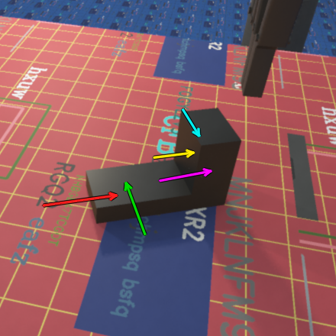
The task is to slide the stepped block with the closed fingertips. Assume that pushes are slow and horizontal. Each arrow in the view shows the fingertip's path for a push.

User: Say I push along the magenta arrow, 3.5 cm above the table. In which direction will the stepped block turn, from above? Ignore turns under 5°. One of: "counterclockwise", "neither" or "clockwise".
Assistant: counterclockwise
